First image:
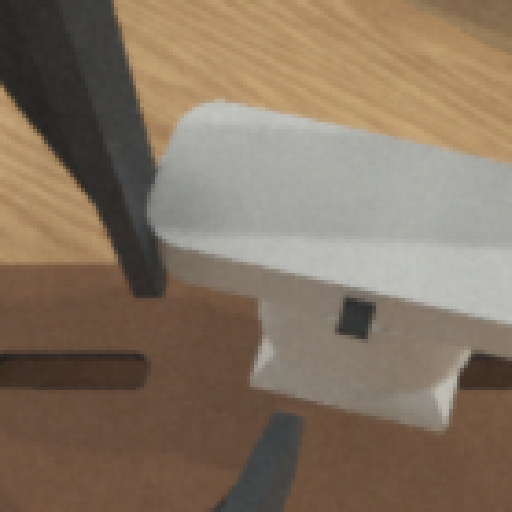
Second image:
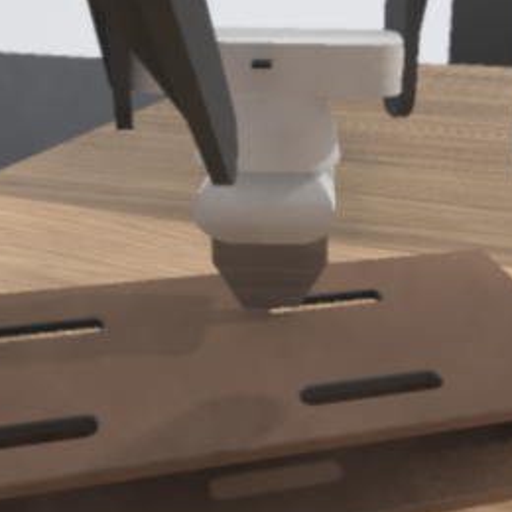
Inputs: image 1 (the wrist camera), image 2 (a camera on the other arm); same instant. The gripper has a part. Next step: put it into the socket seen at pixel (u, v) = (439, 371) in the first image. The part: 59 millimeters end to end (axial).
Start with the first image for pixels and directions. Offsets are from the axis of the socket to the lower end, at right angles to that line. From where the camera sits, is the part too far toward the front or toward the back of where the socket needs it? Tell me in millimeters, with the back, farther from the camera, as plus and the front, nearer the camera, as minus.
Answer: -5.4 mm
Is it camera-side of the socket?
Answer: Yes.
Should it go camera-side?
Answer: No.
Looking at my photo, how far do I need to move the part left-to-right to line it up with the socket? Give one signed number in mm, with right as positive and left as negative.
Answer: +12.0 mm
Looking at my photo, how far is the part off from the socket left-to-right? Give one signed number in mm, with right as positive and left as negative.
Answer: -12.0 mm
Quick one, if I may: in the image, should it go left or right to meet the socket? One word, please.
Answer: right
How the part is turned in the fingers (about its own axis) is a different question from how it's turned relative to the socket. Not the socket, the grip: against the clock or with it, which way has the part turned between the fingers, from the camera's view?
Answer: with
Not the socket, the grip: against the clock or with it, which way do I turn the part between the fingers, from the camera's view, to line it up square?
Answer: against
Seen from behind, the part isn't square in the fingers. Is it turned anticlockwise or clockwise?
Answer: clockwise
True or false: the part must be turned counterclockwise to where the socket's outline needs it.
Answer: True
